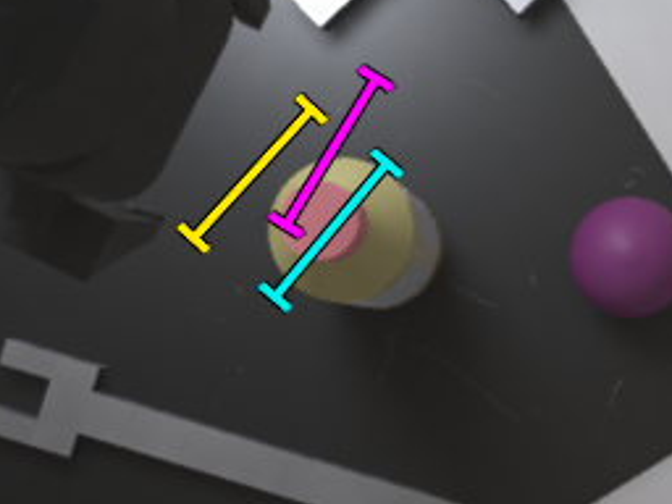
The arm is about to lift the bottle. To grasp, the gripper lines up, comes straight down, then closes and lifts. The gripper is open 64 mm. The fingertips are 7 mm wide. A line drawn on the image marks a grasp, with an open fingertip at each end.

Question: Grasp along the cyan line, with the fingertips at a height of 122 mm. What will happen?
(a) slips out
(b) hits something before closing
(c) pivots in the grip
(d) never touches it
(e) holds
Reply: e
